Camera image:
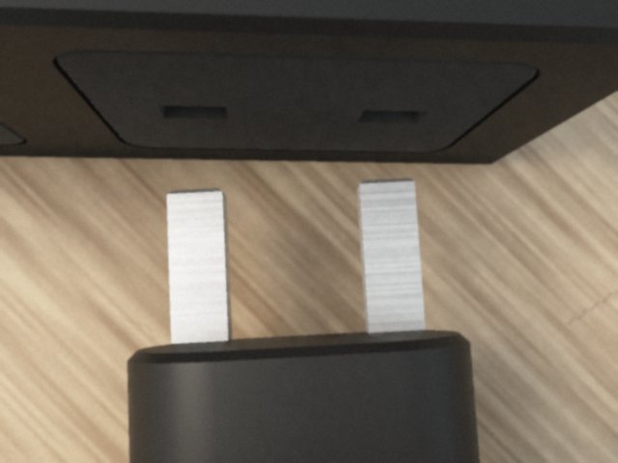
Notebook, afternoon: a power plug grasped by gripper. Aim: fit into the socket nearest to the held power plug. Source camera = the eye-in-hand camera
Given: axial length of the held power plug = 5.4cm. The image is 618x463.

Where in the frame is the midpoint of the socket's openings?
(294, 114)
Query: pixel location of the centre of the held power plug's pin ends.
(291, 186)
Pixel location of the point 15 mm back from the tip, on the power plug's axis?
(297, 315)
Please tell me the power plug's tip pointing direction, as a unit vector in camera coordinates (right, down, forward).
[-0.05, -0.99, 0.11]
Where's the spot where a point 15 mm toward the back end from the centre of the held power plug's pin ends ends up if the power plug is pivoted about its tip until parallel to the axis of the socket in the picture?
(290, 315)
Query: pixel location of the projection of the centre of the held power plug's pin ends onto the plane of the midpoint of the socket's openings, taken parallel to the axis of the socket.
(291, 126)
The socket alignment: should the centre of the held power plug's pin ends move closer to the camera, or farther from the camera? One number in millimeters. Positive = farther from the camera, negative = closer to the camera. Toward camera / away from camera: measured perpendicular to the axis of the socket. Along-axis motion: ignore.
-4.8
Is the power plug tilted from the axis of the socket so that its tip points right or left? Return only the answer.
left
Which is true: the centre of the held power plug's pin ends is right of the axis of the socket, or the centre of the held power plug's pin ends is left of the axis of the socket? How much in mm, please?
0.3 mm left
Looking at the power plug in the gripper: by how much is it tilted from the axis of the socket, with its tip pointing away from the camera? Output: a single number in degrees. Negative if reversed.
0
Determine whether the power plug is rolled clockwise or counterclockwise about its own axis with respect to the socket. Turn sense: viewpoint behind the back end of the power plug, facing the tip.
counterclockwise
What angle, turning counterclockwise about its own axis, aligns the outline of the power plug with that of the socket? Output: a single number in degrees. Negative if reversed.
-4
